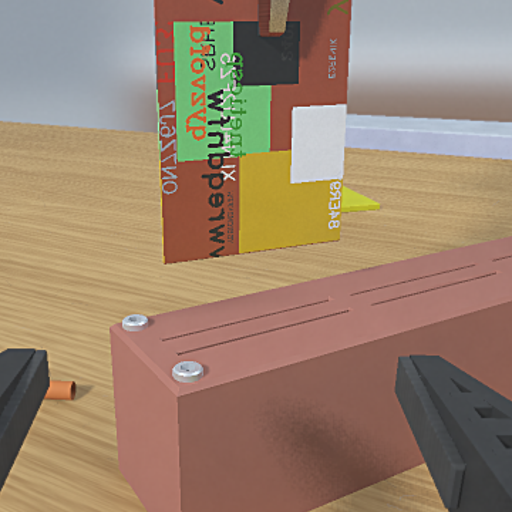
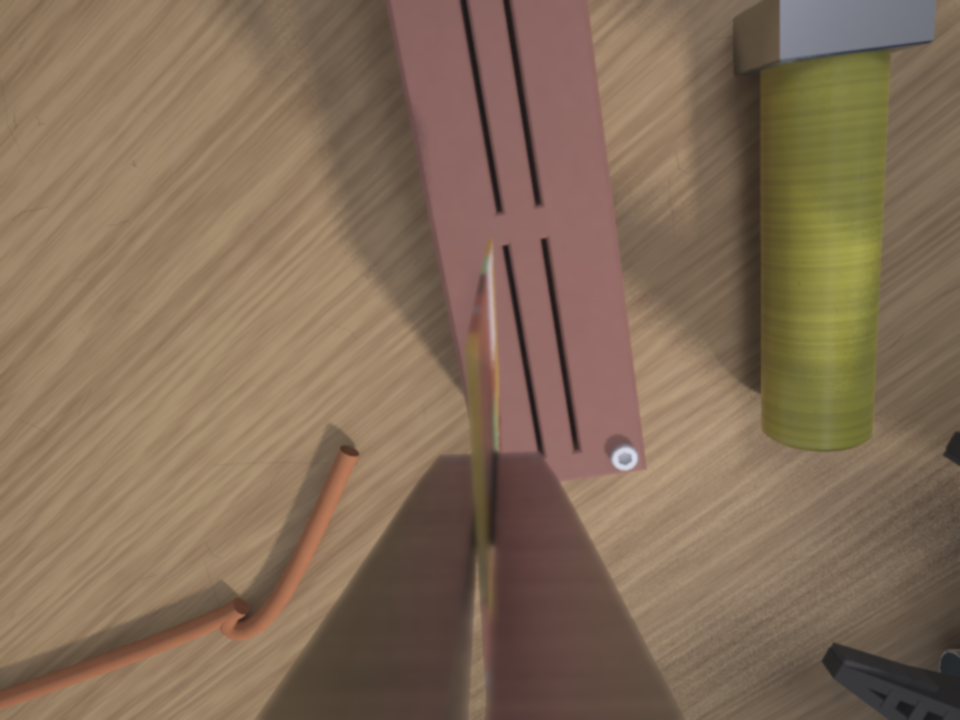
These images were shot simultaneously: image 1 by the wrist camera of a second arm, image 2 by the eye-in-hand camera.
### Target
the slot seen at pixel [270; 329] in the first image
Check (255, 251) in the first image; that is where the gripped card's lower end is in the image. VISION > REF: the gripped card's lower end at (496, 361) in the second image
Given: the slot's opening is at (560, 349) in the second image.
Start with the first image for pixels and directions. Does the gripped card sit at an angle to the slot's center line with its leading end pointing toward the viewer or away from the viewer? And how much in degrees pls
0 degrees

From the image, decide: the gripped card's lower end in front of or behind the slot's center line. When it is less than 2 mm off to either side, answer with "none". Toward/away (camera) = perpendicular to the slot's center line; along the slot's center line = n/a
Behind

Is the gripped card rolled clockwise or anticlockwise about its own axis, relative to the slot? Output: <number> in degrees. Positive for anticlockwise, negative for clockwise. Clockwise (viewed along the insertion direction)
-7

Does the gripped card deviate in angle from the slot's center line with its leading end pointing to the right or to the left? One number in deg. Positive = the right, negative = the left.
0

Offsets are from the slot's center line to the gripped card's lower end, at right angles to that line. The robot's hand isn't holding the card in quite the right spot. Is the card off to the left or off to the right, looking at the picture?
It's off to the left.

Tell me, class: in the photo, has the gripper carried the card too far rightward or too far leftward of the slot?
It has carried it too far leftward.
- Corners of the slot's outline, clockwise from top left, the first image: (179, 350), (346, 308), (349, 310), (182, 353)
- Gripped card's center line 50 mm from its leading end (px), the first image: (257, 66)
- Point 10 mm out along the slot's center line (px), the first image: (270, 294)
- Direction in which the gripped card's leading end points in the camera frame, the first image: [0.01, 0.95, 0.32]
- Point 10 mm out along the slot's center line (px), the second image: (564, 361)
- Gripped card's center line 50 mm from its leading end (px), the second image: (491, 455)
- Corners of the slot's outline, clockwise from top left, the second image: (540, 242), (547, 241), (579, 447), (573, 448)
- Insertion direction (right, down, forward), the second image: [0.04, -0.29, 0.96]
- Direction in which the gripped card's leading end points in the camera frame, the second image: [0.04, -0.29, 0.96]
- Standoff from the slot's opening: 16.8 mm
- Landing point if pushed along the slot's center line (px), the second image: (497, 341)
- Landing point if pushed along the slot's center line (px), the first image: (255, 306)
